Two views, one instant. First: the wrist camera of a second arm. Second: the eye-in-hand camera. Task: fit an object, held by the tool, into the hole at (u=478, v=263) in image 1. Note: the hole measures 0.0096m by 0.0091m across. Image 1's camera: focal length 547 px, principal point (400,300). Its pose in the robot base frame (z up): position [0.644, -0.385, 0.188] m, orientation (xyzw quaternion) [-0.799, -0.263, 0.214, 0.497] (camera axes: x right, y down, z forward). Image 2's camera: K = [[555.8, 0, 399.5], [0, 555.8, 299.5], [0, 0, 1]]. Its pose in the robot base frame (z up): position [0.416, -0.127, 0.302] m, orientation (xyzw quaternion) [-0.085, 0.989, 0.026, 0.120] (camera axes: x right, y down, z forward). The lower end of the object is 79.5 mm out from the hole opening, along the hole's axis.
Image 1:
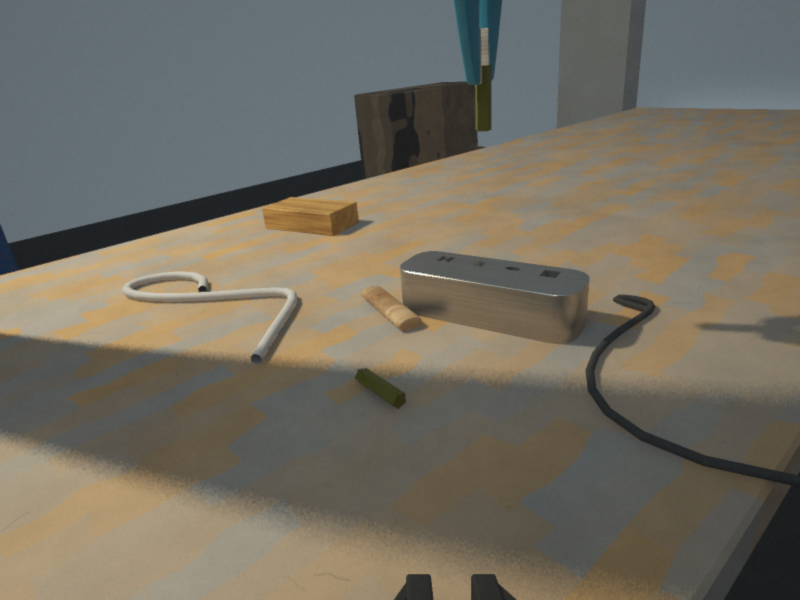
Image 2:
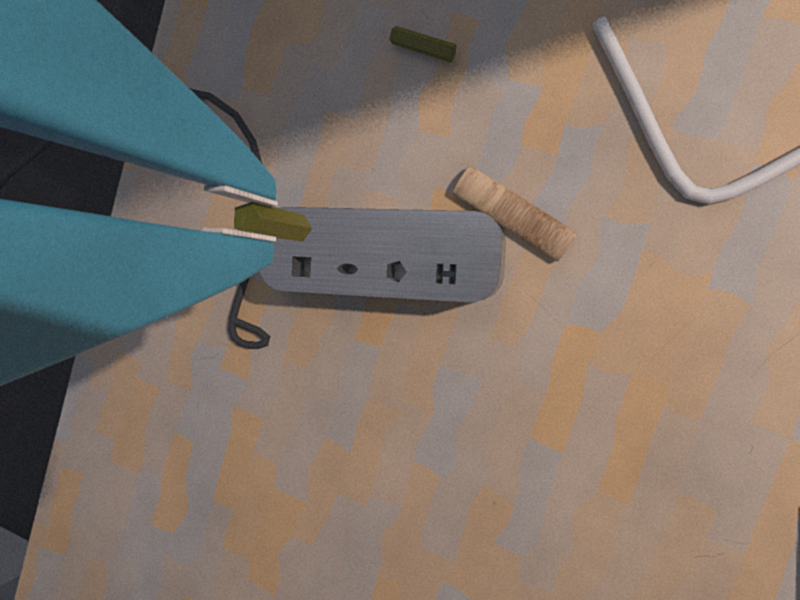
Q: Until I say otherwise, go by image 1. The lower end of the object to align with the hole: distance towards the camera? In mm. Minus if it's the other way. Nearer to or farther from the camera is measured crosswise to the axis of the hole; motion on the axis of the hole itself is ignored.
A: -14

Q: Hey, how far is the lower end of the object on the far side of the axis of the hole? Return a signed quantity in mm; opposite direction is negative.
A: -14

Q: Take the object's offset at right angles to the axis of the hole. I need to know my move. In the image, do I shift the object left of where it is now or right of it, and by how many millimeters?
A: Left of it, 4 mm

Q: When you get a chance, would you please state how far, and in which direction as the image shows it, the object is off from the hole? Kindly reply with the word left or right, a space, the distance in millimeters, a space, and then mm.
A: right 4 mm

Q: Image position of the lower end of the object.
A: (483,130)

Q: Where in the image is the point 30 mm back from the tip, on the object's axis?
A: (482,68)

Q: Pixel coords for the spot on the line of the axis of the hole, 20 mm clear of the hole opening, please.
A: (477,232)

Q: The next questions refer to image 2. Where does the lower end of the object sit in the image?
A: (299,228)

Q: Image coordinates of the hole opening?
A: (395,271)

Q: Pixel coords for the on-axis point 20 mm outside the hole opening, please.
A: (383,270)

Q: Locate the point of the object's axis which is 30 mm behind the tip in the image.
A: (249,218)

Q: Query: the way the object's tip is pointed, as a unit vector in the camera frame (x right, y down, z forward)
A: [0.25, -0.05, 0.97]

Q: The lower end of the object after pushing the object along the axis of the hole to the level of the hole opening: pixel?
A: (375,245)

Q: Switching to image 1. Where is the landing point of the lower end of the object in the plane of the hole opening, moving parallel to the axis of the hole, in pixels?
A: (485,272)
